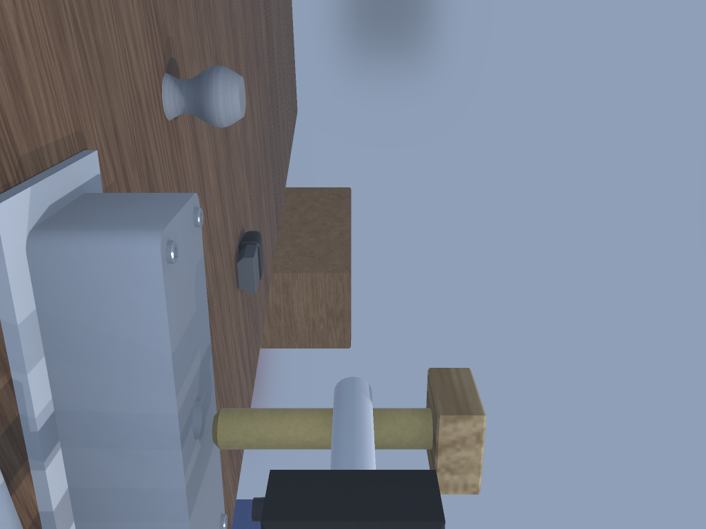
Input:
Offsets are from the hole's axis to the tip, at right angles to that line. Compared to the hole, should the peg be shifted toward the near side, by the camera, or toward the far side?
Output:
Toward the near side, 4 mm.
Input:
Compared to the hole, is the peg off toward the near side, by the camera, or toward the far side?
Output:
Toward the far side, 4 mm.
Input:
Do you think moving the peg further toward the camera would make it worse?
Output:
No
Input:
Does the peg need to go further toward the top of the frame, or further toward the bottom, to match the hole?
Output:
Further toward the top
